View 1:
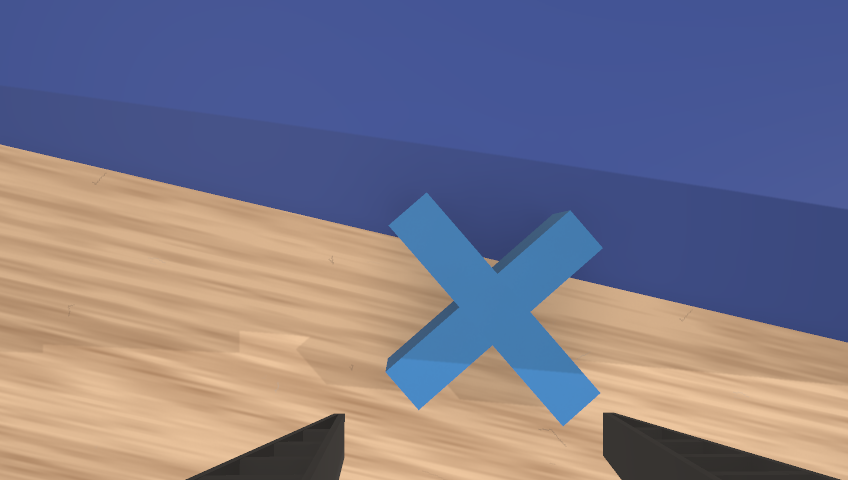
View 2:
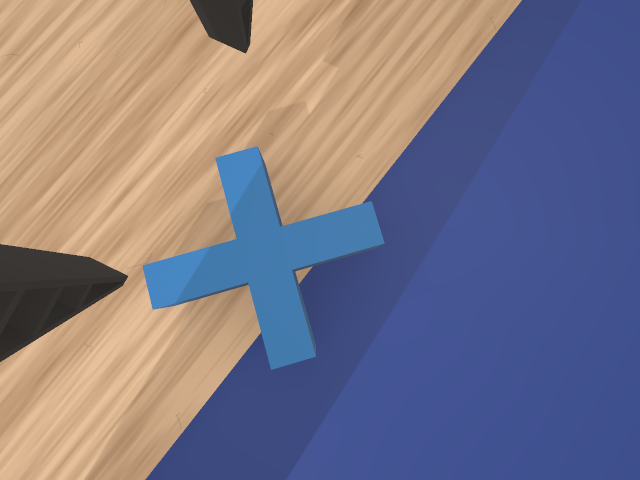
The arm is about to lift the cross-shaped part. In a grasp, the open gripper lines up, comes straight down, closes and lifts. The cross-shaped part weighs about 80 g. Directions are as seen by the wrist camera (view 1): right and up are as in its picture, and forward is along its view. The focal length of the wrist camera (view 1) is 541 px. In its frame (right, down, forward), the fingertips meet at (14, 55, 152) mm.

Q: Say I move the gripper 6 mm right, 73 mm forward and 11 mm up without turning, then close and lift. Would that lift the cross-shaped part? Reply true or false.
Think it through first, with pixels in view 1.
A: Open fingertips: (384, 345) and (559, 345)
Their height above the table: 9 mm
Way in: a finger hits the cross-shaped part at (570, 358).
Answer: false

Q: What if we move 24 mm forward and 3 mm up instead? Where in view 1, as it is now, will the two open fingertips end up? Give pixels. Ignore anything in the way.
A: (355, 399) and (578, 398)

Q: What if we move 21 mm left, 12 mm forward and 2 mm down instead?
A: (282, 427) and (522, 426)
